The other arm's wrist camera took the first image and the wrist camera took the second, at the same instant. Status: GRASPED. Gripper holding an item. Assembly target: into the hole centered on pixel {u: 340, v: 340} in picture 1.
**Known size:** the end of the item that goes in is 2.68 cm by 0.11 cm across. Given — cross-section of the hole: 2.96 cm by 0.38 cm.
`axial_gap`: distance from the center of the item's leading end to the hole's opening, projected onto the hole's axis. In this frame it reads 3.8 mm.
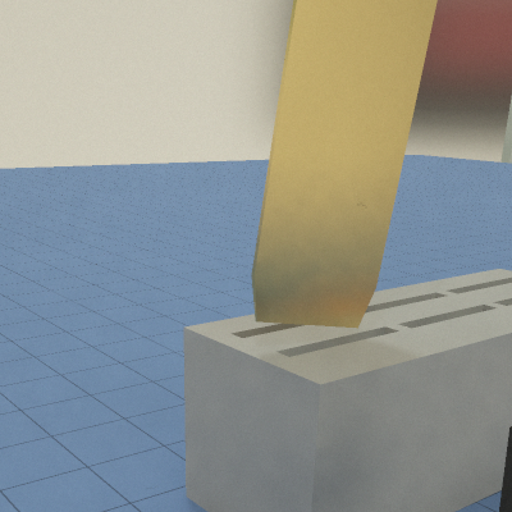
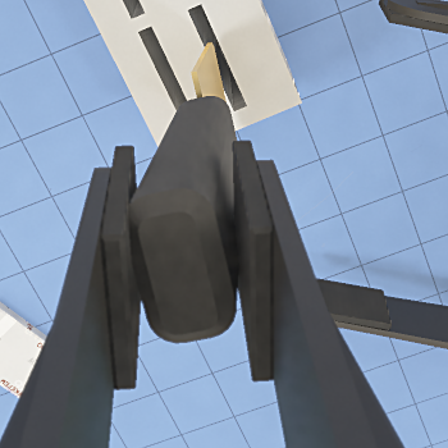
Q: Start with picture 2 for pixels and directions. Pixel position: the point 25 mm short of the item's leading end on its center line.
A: (218, 107)
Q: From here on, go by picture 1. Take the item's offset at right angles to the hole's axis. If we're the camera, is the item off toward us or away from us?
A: toward us
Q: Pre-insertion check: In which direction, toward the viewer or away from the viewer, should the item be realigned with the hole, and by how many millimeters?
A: Away from the viewer, 4 mm
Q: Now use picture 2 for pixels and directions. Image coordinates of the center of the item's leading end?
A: (222, 90)
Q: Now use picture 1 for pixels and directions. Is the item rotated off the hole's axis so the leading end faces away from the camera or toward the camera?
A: toward
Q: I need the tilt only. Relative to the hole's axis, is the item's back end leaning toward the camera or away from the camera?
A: away
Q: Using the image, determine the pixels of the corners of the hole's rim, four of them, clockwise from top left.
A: (275, 351), (385, 326), (399, 331), (289, 357)
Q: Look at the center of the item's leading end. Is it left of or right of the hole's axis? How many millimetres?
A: 6 mm left
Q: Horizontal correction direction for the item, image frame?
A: right
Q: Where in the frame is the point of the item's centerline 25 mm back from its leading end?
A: (334, 183)
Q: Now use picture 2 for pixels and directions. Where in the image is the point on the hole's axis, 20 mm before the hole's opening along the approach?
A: (219, 82)
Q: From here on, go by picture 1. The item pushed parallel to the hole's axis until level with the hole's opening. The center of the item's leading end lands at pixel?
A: (307, 344)
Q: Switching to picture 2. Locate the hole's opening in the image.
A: (218, 59)
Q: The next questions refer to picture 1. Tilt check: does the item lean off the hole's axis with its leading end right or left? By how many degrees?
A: 7° left
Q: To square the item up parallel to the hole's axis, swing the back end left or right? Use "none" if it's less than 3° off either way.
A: left
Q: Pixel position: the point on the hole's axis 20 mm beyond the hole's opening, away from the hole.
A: (349, 233)
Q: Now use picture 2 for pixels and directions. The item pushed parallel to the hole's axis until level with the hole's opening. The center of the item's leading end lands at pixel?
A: (222, 85)
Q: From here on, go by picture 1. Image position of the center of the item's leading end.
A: (308, 324)
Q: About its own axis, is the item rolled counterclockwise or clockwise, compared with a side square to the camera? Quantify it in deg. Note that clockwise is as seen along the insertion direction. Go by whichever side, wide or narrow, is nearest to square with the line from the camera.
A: 34° counterclockwise
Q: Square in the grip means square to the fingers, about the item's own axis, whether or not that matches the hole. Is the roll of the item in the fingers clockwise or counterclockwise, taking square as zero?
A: counterclockwise
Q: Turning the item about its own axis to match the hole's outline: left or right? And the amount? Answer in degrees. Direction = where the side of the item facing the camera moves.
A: 11° right
